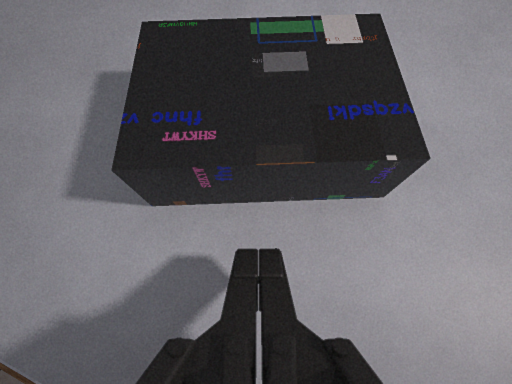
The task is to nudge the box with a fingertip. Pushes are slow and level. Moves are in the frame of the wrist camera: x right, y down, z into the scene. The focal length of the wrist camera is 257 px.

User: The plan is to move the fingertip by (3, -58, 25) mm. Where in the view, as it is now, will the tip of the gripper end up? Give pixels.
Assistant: (263, 140)

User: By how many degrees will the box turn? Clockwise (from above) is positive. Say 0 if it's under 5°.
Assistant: 0
